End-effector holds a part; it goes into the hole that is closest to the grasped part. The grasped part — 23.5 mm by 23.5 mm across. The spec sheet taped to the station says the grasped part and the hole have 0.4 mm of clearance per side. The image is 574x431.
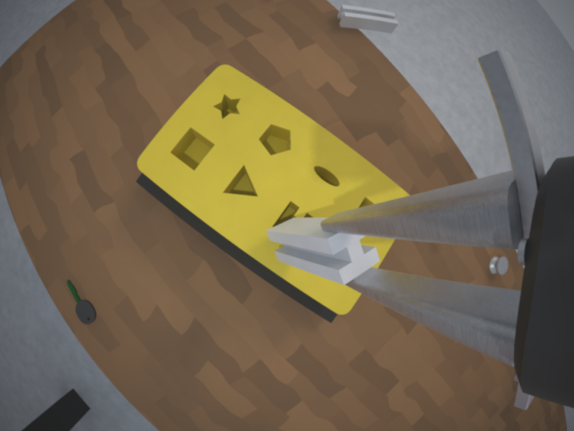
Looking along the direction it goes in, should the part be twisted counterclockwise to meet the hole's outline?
Yes.
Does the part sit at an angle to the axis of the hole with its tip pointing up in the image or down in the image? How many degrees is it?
4.1 deg up
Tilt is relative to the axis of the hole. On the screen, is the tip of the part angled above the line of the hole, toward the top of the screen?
Yes
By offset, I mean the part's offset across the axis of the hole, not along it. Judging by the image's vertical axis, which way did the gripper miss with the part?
Down
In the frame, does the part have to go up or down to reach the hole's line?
It has to go up in the frame.
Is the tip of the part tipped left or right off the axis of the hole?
Left
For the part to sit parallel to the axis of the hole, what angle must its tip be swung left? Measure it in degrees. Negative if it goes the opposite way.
-16.3
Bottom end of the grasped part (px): x=286, y=238
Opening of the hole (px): x=294, y=222
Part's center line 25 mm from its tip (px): x=301, y=241
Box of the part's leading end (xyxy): [265, 218, 305, 259]
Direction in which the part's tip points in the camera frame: [-0.42, 0.03, 0.91]
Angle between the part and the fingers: 0.0 deg
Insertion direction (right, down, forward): [-0.15, 0.11, 0.98]
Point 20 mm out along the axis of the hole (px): x=298, y=221
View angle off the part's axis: 23.4 deg
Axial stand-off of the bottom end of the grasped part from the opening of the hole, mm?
Can't tell exactly when looking along the axis: probably 0 to 18 mm. A look from the side would help.
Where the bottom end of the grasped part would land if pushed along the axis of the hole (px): x=284, y=238
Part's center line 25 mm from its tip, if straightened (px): x=290, y=238
